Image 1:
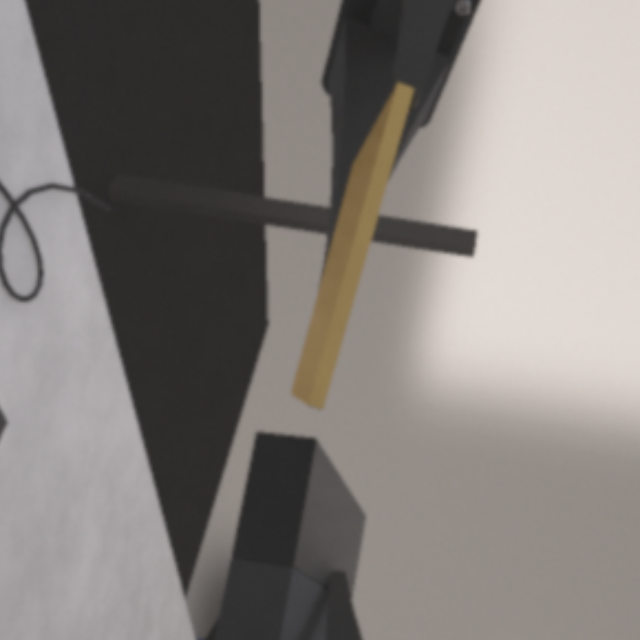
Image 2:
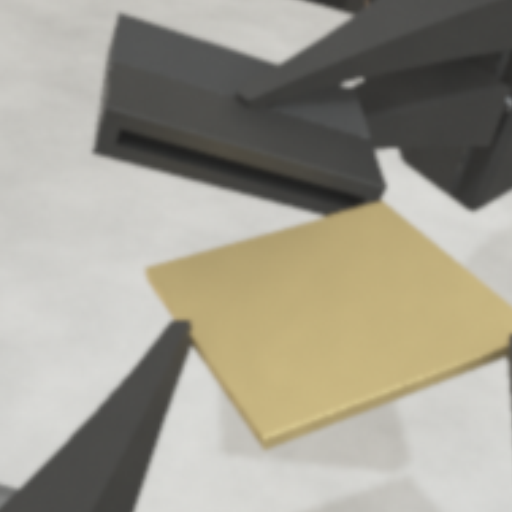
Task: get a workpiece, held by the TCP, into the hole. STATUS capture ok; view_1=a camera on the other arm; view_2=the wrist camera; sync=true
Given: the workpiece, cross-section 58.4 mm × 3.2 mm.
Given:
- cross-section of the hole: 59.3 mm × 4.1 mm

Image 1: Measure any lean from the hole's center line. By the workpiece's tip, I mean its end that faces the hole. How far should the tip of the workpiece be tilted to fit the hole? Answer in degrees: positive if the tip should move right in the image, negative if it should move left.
+5°

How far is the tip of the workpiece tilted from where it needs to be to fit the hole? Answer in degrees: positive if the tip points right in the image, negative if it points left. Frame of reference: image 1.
-5°

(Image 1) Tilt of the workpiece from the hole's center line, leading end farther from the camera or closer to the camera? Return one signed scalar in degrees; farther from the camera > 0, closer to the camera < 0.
20

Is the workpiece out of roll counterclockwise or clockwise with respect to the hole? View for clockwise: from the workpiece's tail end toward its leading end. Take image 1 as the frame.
counterclockwise

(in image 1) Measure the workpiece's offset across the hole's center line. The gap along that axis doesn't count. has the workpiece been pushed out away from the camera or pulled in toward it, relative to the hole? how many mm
pulled in toward the camera, 5 mm
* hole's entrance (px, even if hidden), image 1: (320, 479)
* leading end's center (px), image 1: (304, 400)
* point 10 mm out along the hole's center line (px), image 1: (328, 439)
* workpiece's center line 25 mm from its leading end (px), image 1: (333, 293)
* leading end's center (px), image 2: (271, 237)
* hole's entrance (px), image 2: (246, 172)
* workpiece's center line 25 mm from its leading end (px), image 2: (322, 291)
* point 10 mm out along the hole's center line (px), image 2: (248, 194)
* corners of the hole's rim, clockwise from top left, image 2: (119, 128), (366, 197), (359, 211), (115, 144)
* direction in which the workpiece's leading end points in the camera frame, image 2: [-0.51, -0.49, 0.71]
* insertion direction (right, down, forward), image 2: [-0.18, -0.60, 0.78]
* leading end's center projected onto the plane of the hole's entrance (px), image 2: (265, 199)
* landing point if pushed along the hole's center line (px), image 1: (291, 469)
